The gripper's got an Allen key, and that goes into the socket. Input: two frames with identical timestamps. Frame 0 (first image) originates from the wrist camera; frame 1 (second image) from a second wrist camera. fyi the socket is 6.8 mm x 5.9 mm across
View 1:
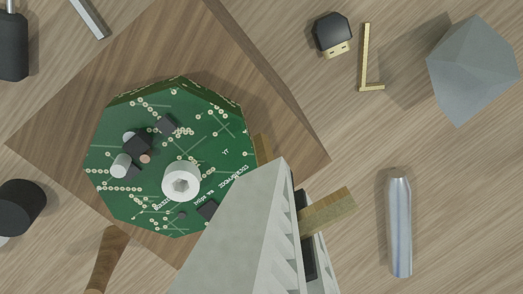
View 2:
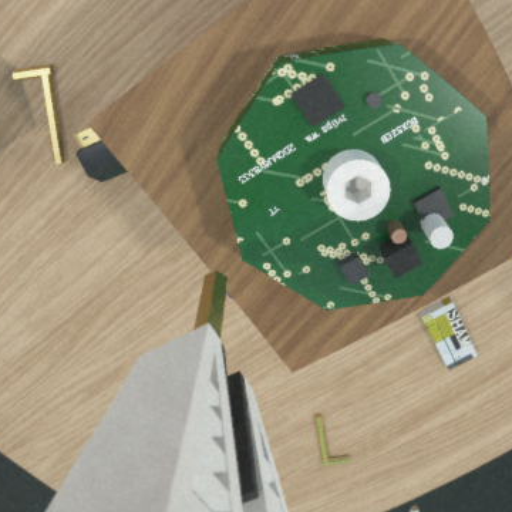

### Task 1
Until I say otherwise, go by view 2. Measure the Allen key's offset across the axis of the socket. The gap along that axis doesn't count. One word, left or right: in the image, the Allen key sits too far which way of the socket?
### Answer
left
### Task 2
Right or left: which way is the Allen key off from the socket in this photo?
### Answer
It's off to the left.
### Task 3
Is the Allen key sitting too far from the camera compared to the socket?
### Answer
Yes
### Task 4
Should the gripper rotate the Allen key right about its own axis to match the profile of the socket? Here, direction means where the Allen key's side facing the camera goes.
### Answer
no
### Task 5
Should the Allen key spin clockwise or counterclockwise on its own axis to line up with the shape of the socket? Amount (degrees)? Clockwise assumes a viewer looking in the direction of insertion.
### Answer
counterclockwise, 7°
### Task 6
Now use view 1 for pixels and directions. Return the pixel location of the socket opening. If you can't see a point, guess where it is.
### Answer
(180, 186)
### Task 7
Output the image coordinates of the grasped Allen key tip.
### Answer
(260, 139)
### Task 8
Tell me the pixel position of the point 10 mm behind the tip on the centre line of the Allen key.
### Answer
(263, 153)
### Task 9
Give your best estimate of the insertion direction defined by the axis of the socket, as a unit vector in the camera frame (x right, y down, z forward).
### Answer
[-0.11, -0.45, 0.89]
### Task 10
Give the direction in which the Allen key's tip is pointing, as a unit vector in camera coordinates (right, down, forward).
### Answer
[-0.11, -0.45, 0.89]
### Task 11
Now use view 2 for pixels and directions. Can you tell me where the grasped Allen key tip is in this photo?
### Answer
(216, 281)
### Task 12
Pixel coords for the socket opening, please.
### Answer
(358, 191)
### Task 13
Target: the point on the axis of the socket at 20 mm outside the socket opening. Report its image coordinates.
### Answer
(376, 230)
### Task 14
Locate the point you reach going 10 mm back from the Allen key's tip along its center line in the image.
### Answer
(212, 305)
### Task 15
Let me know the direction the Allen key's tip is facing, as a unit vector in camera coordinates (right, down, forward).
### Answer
[0.14, -0.55, 0.82]
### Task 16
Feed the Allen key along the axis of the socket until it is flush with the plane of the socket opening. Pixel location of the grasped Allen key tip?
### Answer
(218, 266)
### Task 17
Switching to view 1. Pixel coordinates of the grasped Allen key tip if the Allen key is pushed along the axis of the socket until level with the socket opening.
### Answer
(258, 131)
